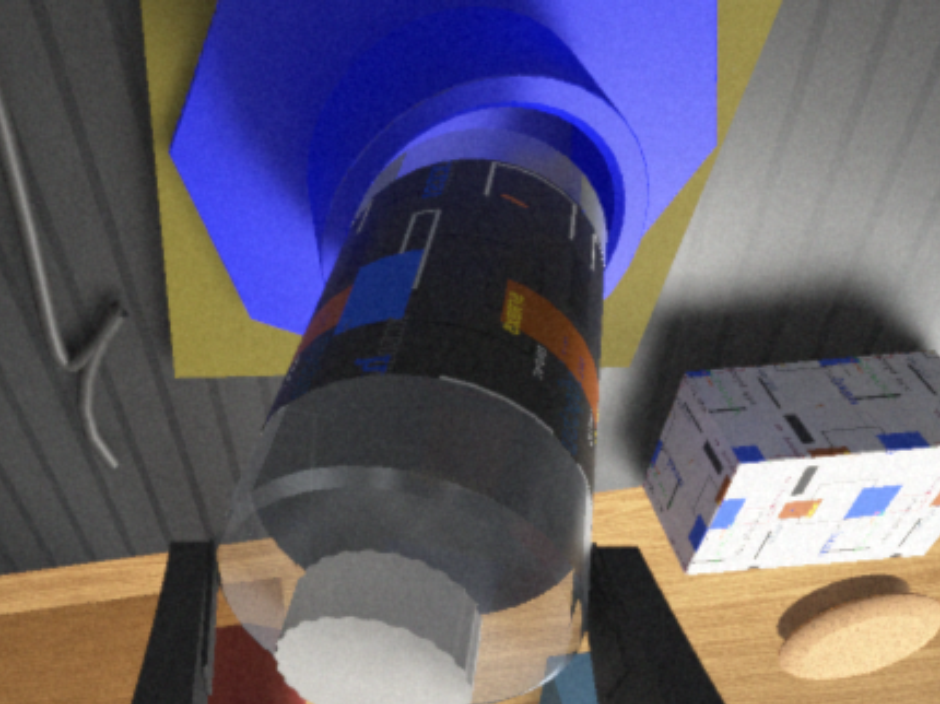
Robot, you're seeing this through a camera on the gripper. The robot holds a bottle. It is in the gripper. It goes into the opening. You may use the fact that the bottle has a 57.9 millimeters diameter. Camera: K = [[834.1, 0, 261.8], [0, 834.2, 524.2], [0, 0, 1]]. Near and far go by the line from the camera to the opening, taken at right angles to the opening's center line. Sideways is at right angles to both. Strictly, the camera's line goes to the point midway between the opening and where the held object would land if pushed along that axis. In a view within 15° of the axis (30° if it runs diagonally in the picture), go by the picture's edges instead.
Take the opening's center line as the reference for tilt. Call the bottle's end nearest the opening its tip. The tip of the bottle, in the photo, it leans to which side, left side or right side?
right
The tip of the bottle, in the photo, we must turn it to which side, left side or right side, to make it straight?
left
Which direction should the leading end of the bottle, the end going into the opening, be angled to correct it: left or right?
left
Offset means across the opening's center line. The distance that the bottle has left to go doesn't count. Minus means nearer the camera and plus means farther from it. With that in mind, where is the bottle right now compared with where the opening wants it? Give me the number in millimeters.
-9.8 mm
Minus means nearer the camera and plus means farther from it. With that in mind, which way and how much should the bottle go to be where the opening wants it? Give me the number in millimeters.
+9.8 mm
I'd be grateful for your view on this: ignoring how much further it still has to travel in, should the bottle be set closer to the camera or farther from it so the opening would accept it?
farther
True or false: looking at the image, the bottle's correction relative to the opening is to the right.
True
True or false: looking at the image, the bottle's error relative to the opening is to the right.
False
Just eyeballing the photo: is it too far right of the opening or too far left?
It's too far left.
